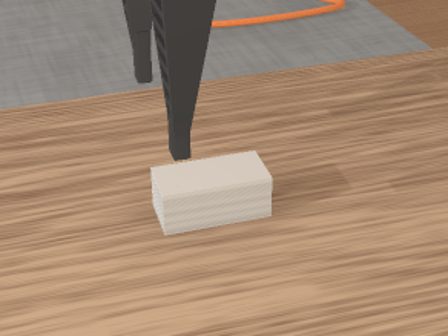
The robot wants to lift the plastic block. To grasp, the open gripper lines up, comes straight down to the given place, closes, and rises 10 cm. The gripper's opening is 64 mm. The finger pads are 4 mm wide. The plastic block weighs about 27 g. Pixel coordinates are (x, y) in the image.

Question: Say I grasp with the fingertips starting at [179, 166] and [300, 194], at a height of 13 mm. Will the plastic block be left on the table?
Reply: Yes.
